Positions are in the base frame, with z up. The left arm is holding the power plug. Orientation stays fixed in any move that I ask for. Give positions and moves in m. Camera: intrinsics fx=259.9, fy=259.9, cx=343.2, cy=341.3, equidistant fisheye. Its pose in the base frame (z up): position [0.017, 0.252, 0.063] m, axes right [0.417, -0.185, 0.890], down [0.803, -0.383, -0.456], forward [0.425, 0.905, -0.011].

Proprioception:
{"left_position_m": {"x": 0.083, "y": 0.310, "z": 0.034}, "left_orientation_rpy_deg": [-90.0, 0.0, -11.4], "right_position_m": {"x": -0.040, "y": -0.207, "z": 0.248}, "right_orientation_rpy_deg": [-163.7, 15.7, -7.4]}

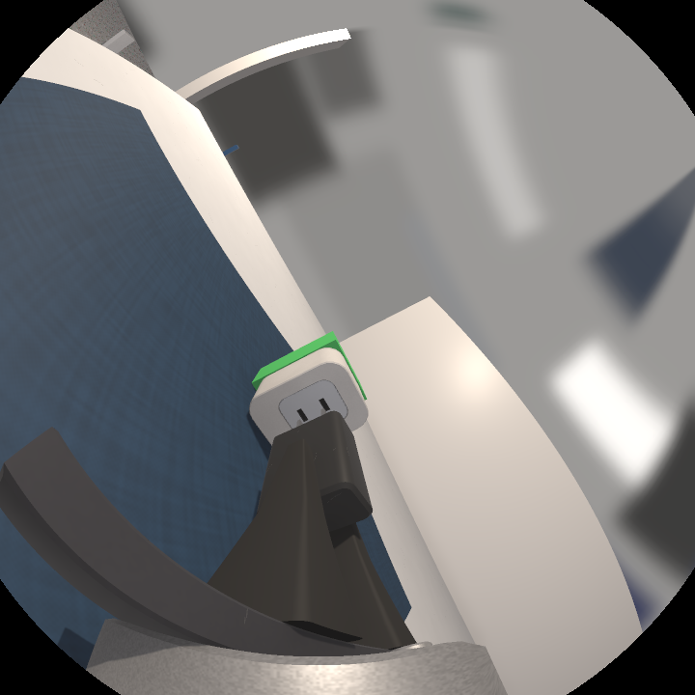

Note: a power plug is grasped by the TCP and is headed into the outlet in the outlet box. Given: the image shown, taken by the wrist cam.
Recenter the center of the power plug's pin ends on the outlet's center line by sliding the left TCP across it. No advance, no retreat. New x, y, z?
{"x": 0.083, "y": 0.310, "z": 0.034}
